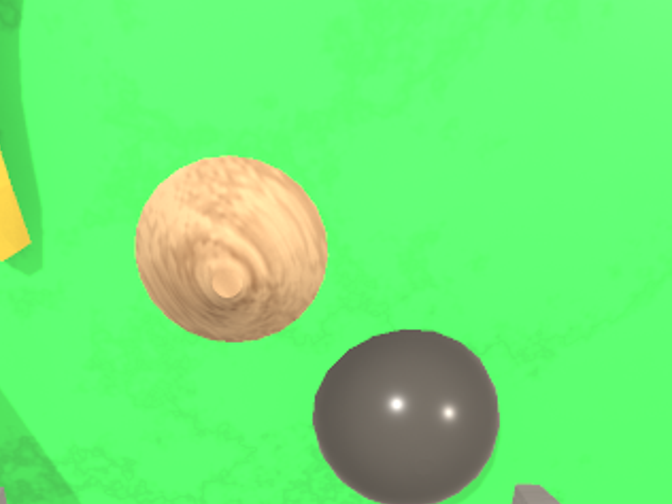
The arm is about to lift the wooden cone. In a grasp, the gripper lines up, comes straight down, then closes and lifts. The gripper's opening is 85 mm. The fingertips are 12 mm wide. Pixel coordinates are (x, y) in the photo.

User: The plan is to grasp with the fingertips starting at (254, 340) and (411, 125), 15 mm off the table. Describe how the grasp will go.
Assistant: A finger catches its edge, and pushes it aside.
